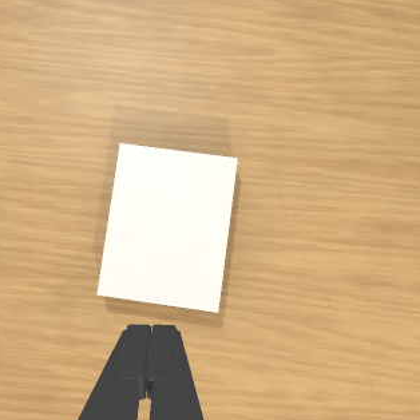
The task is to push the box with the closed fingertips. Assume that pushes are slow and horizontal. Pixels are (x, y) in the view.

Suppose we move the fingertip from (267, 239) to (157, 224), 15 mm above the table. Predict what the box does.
It slides along with almost no turn.
